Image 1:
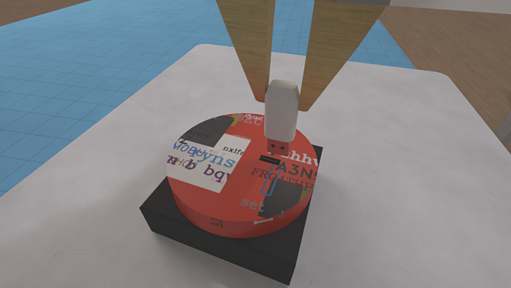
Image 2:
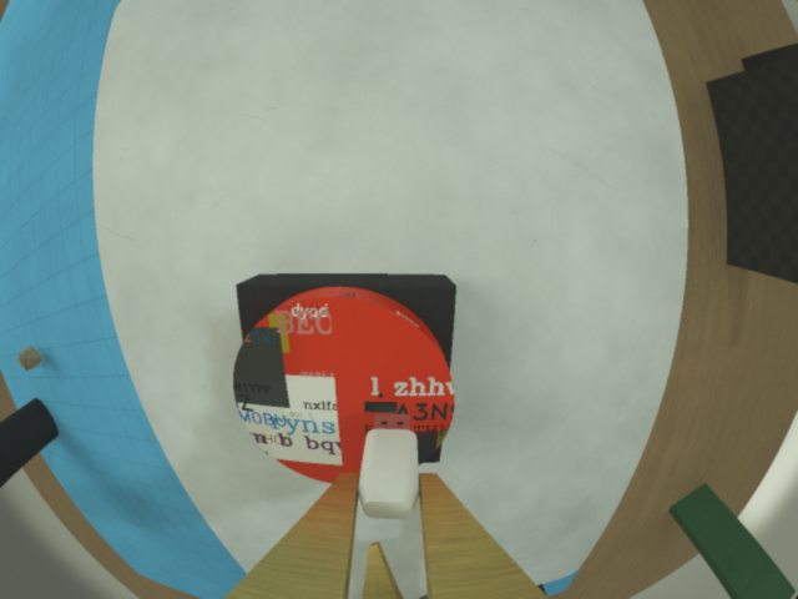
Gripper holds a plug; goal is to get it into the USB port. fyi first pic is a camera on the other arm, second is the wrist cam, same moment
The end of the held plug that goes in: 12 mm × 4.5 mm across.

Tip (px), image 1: [278, 152]
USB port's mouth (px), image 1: [269, 159]
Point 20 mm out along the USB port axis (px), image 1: [272, 133]
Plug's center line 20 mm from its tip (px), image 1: [280, 122]
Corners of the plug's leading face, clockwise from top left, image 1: [269, 147], [289, 152], [287, 157], [266, 152]
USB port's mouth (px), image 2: [380, 407]
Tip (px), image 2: [392, 418]
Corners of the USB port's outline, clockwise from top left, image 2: [363, 401], [397, 401], [397, 412], [364, 411]
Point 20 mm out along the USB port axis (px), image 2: [378, 441]
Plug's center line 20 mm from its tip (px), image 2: [390, 456]
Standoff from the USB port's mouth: 8 mm
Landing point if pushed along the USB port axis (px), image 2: [392, 406]
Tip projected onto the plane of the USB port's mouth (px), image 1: [277, 161]

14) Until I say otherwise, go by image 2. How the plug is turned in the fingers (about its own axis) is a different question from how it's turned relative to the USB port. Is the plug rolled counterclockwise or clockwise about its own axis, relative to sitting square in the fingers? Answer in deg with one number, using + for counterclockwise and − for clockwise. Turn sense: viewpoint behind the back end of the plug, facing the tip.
0.0

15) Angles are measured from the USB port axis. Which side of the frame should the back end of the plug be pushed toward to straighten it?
Right

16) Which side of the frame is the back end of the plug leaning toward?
Left

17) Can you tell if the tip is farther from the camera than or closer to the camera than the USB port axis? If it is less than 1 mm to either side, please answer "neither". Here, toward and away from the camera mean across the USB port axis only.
neither

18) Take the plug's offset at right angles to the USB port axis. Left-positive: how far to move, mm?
4 mm

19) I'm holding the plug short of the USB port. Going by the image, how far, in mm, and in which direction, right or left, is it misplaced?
4 mm, right

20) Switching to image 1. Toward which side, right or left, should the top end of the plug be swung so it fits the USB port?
right

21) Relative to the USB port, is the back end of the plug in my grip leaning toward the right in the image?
No
